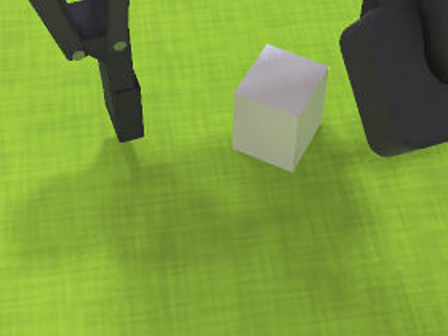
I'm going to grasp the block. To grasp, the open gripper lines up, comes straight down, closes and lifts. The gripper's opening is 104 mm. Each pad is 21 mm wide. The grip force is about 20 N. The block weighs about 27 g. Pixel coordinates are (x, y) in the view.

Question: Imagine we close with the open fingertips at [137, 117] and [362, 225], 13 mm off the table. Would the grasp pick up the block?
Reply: No
